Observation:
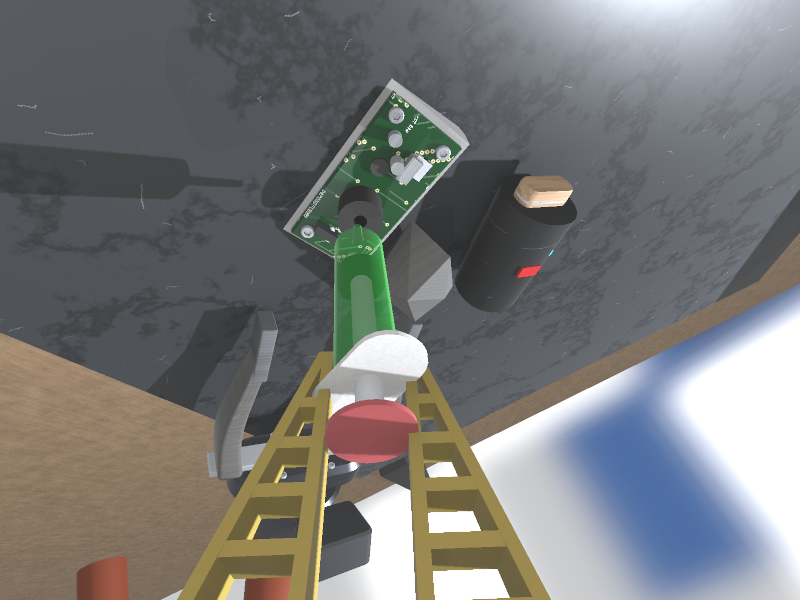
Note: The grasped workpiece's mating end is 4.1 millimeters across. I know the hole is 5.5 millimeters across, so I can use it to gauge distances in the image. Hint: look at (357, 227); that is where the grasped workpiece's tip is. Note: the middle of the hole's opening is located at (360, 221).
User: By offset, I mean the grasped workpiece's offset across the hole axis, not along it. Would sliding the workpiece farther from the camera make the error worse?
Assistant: No

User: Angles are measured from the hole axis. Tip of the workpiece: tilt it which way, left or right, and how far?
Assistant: 2° to the right

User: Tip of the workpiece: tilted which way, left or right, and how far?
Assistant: 2° to the left

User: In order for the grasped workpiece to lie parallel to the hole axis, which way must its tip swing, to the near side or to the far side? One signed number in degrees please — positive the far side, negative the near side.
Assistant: -3
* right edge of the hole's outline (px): (367, 221)
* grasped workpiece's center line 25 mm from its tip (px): (359, 262)
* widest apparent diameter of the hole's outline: 14 px
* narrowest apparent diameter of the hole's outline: 12 px
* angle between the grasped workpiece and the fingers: 6°
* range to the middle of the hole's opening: 18.5 cm

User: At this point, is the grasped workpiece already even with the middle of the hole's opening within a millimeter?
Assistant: no
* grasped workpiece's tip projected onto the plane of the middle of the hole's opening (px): (357, 216)
